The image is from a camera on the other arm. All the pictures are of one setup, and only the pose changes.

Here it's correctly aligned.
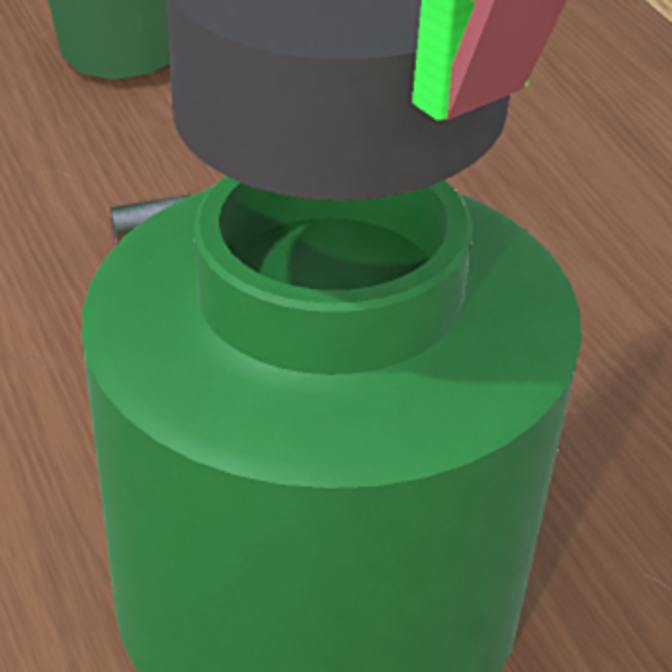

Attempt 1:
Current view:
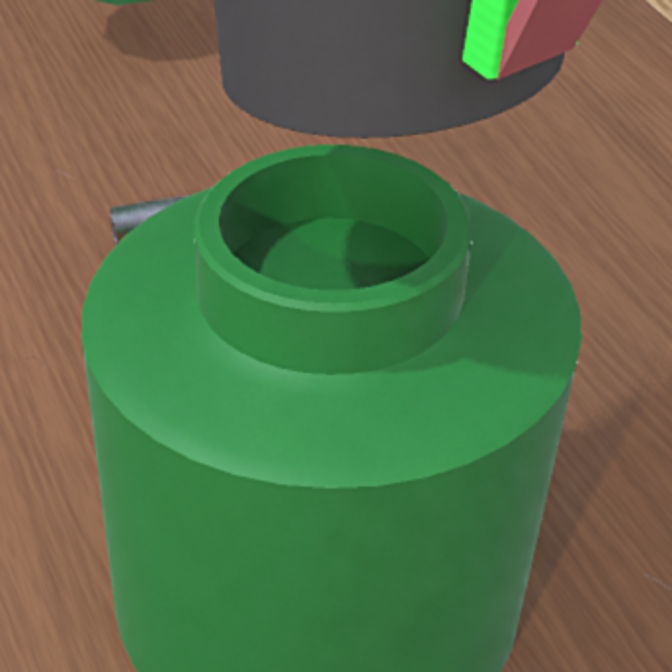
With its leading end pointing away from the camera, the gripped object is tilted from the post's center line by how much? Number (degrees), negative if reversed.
-6
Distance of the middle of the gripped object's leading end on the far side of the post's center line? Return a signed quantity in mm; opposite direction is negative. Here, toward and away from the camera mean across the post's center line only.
2.9
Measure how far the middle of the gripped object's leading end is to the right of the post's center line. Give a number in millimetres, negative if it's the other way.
8.7
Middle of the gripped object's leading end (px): (389,61)
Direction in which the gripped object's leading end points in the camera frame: [0.12, 0.73, 0.67]

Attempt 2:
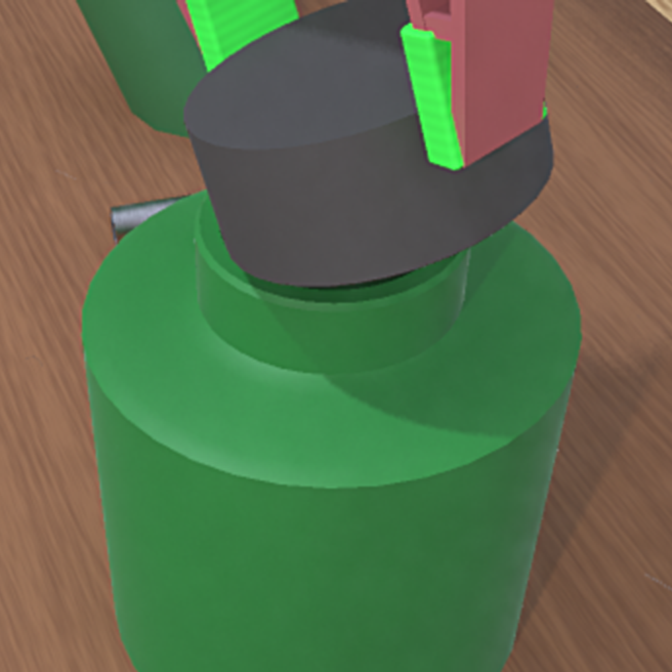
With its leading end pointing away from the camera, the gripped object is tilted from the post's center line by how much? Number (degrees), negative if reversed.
-8
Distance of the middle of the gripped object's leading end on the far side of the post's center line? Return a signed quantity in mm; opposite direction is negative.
-11.3
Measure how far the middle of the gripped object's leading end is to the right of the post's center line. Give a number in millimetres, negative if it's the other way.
9.4
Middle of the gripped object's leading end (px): (384,195)
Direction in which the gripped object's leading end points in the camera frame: [0.31, 0.73, 0.61]

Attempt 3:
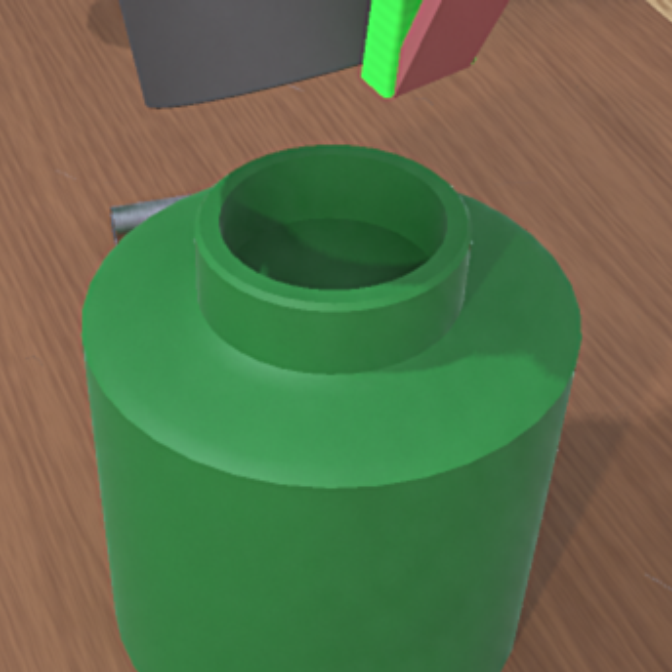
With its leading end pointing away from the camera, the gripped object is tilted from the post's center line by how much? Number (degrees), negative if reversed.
-24
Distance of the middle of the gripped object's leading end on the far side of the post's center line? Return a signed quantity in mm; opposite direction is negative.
2.3
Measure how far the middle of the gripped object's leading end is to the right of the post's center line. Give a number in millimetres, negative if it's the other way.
-5.5
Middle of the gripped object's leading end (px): (308,62)
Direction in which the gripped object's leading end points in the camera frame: [0.25, 0.88, 0.40]

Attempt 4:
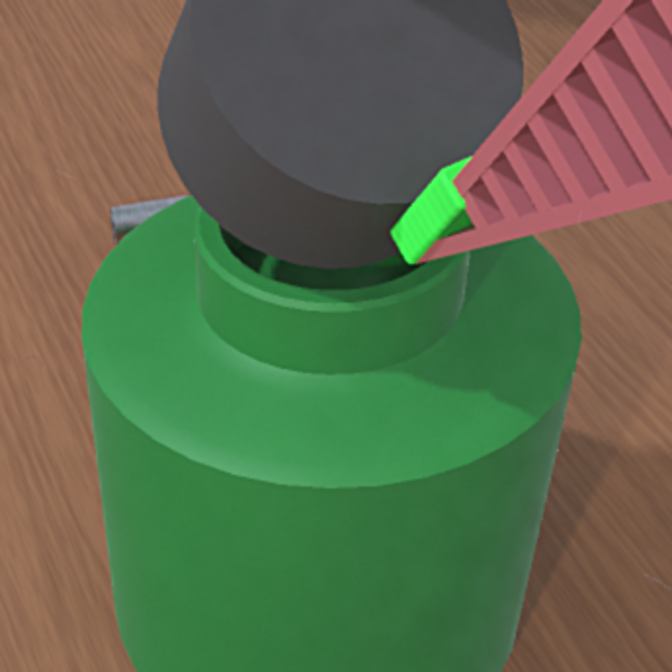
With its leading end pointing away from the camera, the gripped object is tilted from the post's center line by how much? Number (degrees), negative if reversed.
27
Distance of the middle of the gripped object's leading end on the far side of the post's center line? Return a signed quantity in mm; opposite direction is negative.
5.7
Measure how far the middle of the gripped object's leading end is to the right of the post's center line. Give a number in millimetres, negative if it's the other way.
-4.4
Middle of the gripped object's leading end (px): (313,119)
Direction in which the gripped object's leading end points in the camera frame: [-0.23, 0.21, 0.95]
